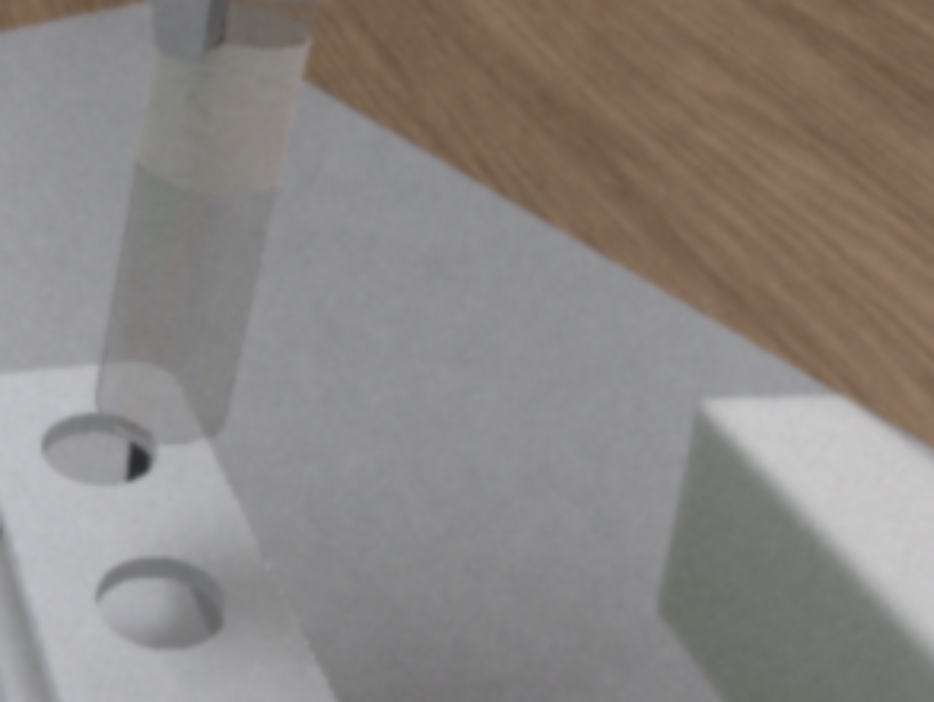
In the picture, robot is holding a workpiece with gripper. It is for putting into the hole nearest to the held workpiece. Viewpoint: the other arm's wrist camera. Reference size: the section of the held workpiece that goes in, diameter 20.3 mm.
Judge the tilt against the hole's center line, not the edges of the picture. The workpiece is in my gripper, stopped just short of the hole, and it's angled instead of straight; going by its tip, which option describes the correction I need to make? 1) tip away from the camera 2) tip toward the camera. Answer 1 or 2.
1
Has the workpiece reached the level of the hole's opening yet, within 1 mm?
no
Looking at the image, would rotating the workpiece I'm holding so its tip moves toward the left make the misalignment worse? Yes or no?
Yes
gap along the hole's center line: 38 mm
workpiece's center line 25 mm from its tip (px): (187, 266)
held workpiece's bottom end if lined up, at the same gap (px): (181, 419)
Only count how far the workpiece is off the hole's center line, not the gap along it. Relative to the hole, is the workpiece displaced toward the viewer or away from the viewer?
Away from the viewer
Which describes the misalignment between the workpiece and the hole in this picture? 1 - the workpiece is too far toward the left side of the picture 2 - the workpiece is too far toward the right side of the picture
1
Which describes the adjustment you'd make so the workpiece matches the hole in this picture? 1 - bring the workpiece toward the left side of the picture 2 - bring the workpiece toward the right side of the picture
2
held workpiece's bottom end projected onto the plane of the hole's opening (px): (140, 594)
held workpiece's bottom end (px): (158, 412)
